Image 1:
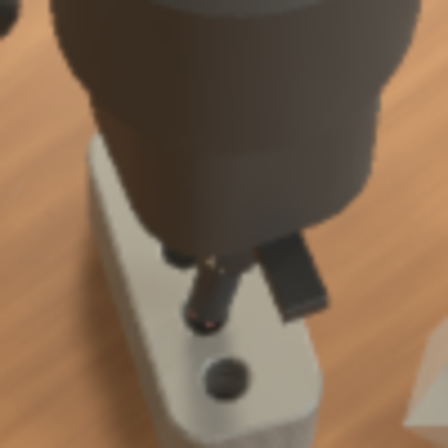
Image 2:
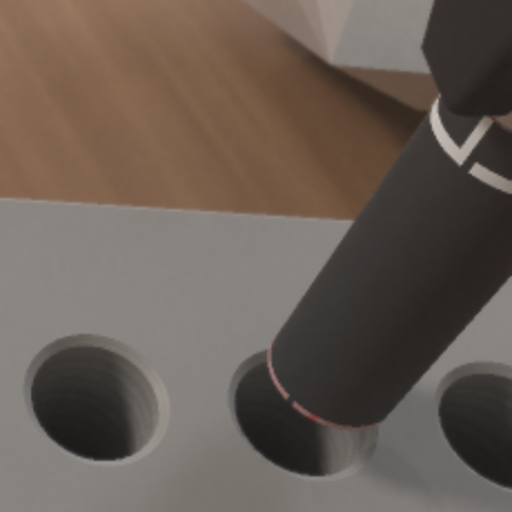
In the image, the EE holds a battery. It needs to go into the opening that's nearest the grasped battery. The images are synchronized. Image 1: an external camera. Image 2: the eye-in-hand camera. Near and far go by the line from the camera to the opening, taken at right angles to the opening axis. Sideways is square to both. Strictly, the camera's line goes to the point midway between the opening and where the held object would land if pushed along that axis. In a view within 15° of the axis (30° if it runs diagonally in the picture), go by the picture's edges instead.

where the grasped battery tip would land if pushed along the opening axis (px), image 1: (208, 313)
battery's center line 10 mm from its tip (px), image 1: (214, 286)
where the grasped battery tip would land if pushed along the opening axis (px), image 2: (306, 405)
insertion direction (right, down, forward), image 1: [0.04, 0.28, 0.96]
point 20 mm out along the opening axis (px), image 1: (207, 274)
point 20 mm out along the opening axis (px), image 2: (400, 290)
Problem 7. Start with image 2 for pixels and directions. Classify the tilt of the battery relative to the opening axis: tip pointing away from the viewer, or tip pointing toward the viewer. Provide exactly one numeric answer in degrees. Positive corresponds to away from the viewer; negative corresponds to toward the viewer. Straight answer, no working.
-6
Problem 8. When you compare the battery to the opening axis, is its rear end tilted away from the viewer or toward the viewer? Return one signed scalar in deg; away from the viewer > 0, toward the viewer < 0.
+6
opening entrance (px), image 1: (204, 312)
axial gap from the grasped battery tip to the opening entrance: 5.1 mm
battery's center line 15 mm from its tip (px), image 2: (412, 269)
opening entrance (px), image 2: (302, 412)
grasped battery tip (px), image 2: (328, 378)
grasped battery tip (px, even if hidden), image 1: (208, 304)
